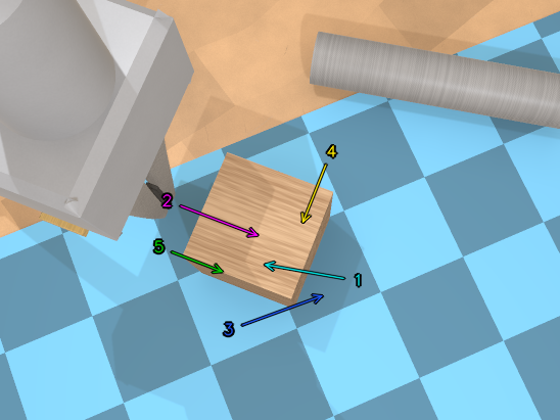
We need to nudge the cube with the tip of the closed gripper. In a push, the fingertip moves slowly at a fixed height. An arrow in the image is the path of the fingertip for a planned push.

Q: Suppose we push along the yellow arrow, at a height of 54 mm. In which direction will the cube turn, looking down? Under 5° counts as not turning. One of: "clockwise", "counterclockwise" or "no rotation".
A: clockwise

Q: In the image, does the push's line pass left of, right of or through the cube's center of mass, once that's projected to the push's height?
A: Right of it

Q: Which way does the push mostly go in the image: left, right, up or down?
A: down
